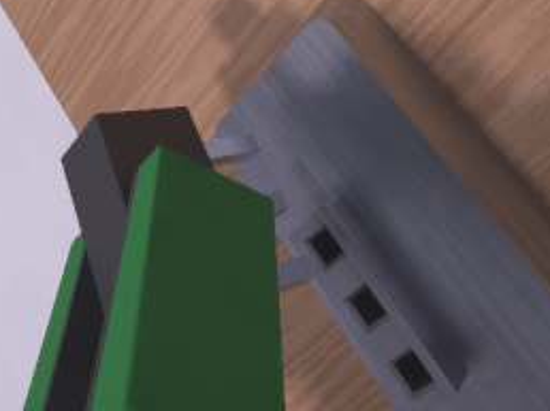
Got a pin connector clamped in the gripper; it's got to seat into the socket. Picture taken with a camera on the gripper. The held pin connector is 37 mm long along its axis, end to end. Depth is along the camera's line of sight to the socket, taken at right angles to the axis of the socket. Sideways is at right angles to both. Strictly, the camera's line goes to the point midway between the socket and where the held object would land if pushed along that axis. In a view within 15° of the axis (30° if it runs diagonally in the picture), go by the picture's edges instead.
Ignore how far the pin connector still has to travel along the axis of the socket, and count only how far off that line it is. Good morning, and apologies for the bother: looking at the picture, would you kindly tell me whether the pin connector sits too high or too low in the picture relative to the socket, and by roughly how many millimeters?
Too high, by 23.0 mm
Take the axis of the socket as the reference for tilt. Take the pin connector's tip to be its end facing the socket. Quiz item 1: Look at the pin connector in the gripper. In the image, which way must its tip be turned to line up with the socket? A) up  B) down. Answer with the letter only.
A
